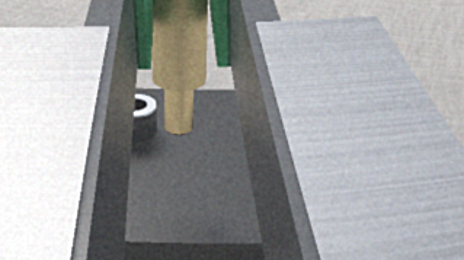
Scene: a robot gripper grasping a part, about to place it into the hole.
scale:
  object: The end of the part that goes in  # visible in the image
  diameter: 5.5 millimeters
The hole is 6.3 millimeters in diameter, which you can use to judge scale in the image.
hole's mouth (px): [133, 104]
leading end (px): [178, 130]
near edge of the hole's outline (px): [133, 111]
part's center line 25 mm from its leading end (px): [180, 9]
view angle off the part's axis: 61°
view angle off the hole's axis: 61°
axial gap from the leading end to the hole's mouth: 6.7 mm
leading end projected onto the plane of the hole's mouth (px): [179, 159]
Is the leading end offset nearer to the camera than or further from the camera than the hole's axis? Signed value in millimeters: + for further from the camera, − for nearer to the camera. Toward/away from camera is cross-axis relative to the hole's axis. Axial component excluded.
-23.0
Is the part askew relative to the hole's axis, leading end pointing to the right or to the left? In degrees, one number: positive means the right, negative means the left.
-2
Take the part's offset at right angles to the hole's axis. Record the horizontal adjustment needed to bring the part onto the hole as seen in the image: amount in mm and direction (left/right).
9.0 mm left
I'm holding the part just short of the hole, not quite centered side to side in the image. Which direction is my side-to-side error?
Rightward.
